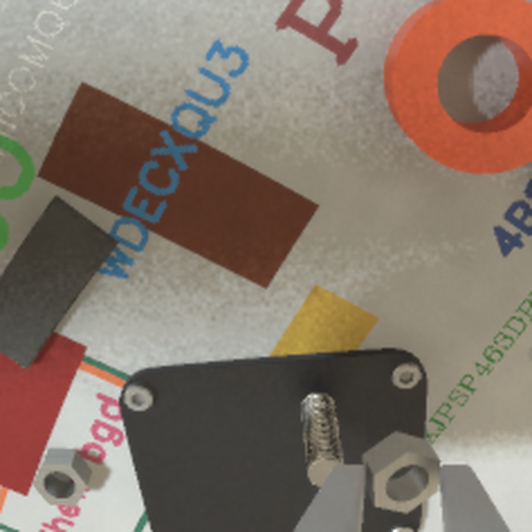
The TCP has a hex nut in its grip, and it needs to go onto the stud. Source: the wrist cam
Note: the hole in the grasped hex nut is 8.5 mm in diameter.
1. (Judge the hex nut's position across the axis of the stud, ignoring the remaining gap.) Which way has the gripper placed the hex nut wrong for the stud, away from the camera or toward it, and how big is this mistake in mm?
Toward the camera, 6.3 mm.
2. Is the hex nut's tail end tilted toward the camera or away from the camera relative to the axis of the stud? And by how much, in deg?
away, 3°
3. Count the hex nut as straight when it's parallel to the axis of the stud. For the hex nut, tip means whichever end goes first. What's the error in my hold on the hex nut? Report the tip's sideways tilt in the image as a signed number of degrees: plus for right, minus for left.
-10°
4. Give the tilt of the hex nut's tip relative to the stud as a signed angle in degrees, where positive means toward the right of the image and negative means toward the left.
-10°
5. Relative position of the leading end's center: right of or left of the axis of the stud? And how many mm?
right, 13.7 mm
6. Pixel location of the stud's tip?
(326, 473)
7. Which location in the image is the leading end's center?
(395, 461)
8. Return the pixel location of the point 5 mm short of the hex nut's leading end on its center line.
(404, 477)
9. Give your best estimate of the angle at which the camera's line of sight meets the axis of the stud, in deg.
38°
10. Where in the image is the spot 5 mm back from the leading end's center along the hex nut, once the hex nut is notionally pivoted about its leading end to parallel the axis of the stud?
(399, 477)
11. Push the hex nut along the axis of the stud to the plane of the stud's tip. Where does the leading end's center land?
(388, 436)
